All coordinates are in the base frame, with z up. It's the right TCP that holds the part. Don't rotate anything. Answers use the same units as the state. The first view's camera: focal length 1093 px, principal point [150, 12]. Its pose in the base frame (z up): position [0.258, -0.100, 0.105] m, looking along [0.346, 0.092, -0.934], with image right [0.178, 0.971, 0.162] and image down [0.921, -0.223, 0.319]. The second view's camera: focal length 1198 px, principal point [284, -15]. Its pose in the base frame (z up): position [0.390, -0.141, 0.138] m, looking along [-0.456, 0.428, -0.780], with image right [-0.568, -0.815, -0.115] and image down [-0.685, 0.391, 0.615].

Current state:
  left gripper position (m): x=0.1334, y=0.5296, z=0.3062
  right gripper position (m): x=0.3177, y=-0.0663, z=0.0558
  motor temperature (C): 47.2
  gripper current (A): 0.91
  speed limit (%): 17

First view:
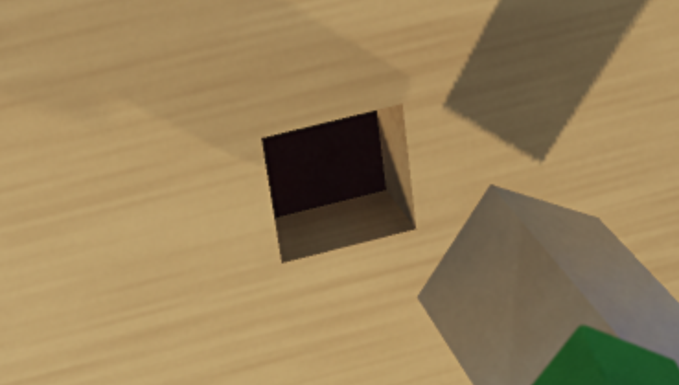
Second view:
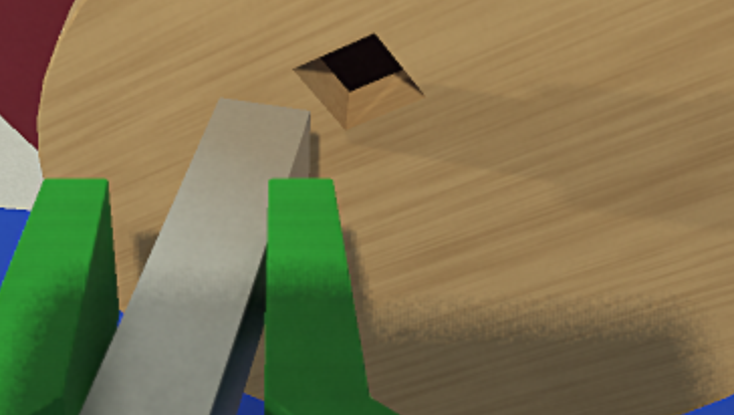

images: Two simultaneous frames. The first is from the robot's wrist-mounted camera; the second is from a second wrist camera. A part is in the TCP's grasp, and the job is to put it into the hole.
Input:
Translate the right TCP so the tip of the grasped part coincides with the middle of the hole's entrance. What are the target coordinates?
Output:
x=0.3132, y=-0.0765, z=0.0465
